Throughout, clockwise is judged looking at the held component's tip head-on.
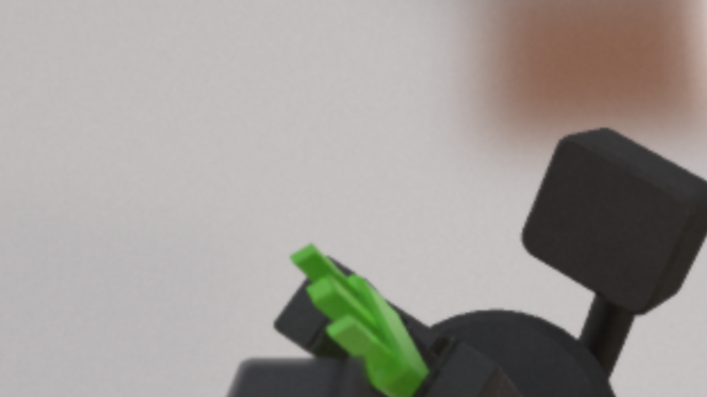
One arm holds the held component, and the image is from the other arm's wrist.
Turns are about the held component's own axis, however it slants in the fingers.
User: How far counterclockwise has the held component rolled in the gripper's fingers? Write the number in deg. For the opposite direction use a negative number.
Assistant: -26
